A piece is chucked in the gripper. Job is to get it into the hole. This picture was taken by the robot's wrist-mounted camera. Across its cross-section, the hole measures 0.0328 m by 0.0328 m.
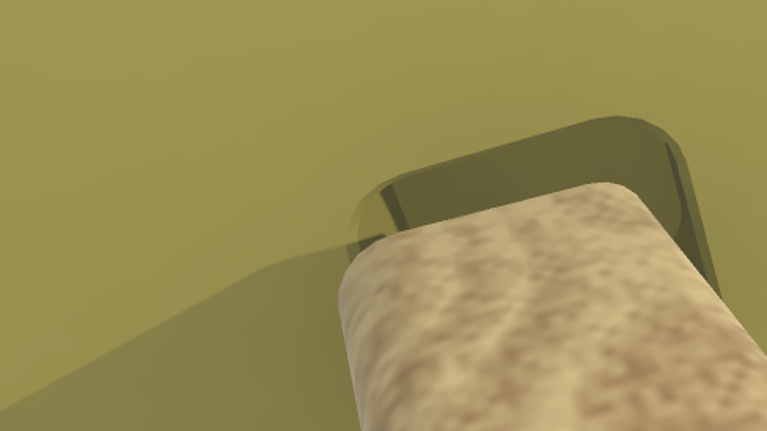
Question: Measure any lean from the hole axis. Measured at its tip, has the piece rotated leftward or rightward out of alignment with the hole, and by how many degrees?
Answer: Leftward, 13°
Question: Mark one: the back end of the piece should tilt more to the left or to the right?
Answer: left
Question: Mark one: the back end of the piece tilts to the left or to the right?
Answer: right
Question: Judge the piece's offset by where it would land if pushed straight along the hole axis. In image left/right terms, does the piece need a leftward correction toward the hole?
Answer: No
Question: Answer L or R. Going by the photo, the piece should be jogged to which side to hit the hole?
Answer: R
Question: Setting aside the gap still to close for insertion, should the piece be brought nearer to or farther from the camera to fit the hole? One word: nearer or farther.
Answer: nearer
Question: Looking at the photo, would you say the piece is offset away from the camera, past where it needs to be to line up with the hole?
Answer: Yes
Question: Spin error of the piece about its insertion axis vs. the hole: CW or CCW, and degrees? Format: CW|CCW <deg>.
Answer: CW 10
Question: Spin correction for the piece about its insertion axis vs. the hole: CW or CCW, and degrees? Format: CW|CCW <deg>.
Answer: CCW 10
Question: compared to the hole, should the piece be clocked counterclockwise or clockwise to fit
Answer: counterclockwise
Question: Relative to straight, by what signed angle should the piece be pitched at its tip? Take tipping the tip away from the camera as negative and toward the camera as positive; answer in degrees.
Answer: +4°
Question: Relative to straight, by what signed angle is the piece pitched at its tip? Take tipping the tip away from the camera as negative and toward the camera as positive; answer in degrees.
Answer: -4°
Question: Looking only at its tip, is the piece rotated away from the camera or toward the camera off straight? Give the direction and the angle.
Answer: Away from the camera, 4°
